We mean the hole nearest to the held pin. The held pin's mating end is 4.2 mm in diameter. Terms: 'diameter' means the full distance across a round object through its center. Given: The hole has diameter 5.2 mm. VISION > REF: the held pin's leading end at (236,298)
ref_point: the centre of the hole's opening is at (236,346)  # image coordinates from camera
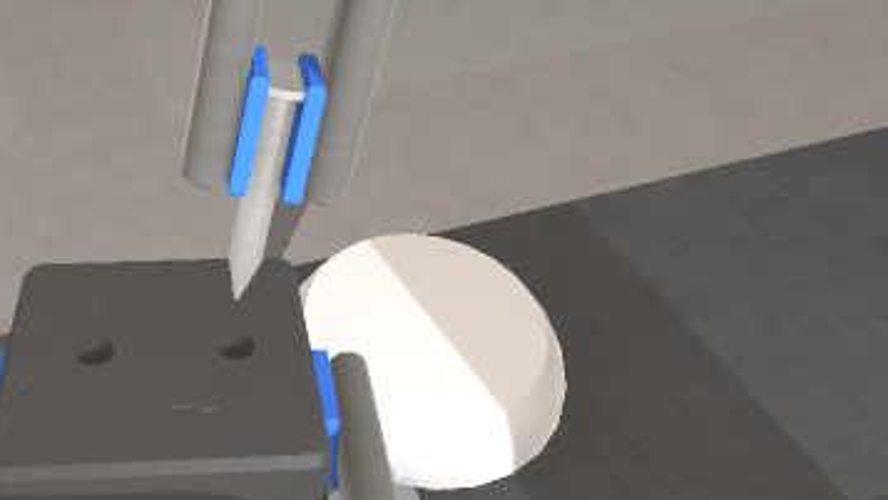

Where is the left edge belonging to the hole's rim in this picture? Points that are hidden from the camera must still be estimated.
(216,345)

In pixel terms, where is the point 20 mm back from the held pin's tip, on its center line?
(265,162)

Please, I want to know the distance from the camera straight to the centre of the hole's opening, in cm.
12.5 cm

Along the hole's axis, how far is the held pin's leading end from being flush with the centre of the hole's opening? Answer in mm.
8.0 mm

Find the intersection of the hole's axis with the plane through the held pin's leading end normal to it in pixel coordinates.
(236,297)

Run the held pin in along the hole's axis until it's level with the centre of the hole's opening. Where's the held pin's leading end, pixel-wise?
(235,347)

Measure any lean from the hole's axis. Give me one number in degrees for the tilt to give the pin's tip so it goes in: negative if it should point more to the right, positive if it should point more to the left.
-10°

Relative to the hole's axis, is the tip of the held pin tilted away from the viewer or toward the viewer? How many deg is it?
2° toward
